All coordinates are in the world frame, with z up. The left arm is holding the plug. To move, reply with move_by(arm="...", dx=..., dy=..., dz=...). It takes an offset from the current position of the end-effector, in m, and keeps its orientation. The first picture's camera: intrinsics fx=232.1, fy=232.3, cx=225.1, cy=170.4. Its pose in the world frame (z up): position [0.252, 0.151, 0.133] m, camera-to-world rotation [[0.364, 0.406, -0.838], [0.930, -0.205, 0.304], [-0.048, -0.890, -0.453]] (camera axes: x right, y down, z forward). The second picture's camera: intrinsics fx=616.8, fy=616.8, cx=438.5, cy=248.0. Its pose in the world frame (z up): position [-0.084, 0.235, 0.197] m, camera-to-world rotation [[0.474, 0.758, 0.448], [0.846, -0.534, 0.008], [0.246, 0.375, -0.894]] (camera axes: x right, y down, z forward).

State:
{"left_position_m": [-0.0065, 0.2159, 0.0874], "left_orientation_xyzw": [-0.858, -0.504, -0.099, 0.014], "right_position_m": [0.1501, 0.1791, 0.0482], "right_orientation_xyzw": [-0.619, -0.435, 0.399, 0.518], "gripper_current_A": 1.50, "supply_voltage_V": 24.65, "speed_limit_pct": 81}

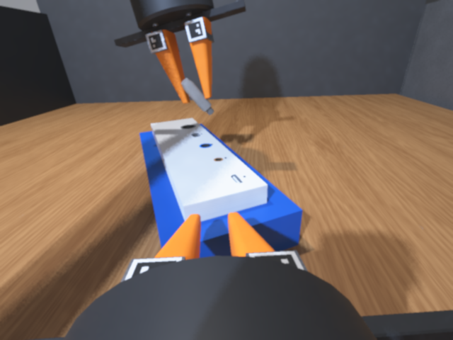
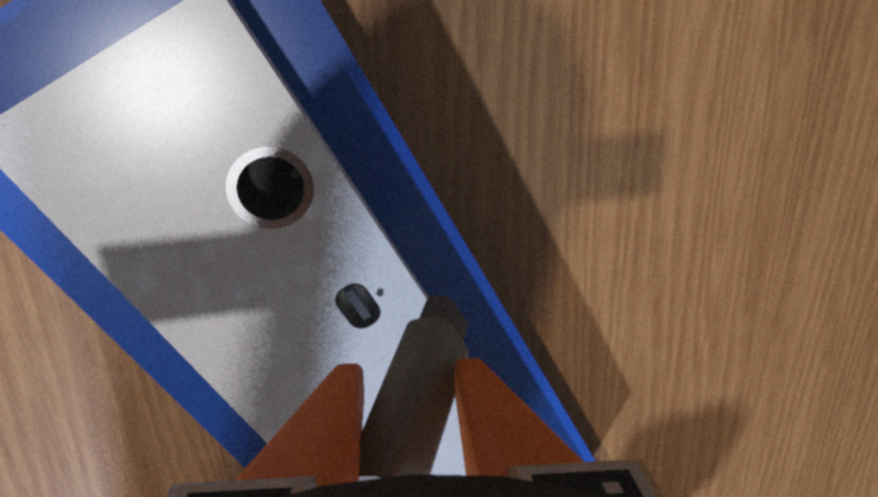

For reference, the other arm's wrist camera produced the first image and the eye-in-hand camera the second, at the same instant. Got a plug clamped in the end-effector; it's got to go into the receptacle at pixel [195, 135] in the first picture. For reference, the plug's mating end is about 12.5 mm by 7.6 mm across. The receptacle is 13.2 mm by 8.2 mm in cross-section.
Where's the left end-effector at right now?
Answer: [-0.0065, 0.2159, 0.0874]
